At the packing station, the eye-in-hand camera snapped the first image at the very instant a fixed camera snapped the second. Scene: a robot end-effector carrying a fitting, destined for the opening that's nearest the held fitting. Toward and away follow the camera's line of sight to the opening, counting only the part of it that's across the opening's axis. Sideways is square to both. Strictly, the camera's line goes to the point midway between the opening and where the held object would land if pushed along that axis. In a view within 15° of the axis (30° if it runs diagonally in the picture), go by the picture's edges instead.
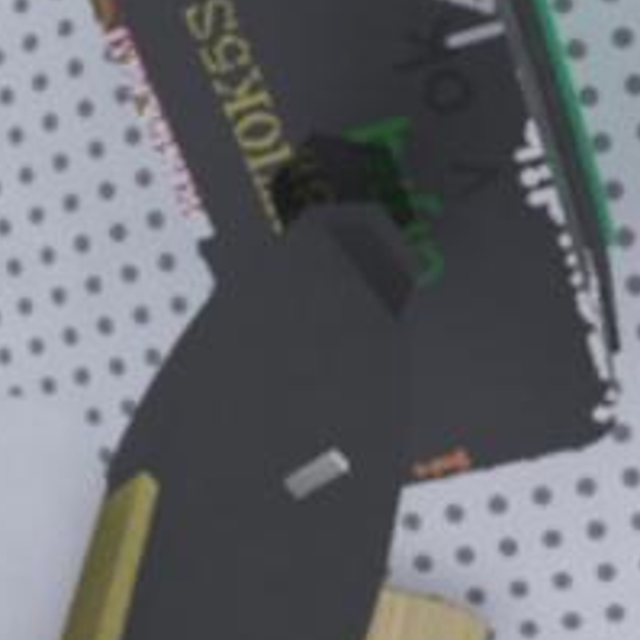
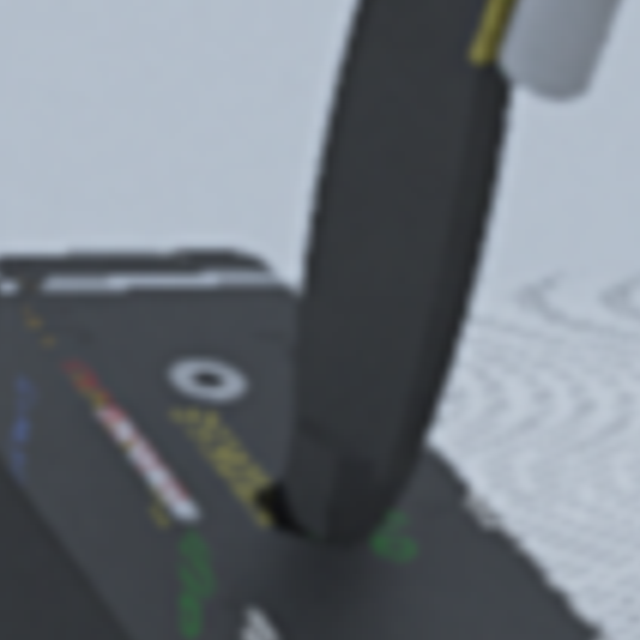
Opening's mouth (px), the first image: (340, 201)
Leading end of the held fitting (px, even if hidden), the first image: (356, 244)
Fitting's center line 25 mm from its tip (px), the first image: (319, 340)
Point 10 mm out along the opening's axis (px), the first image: (325, 236)
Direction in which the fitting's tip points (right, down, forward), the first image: [0.11, -0.50, 0.86]
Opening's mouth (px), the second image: (317, 509)
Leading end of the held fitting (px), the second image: (337, 525)
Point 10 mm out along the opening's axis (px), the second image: (331, 438)
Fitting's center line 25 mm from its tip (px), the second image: (375, 336)
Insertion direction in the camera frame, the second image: [-0.20, 0.81, 0.55]
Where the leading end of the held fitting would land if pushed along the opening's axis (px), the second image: (336, 531)
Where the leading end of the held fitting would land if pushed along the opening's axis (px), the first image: (357, 241)
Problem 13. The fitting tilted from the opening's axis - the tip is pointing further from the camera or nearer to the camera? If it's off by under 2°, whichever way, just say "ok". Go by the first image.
Further
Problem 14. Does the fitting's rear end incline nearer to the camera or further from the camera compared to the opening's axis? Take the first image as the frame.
Nearer
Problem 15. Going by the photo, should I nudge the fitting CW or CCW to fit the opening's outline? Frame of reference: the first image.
Nudge it 17° CW.
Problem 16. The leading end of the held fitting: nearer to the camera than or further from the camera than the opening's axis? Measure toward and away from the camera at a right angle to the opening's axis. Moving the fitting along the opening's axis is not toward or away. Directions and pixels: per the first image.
Further
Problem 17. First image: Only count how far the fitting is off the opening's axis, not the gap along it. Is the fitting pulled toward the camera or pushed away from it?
pushed
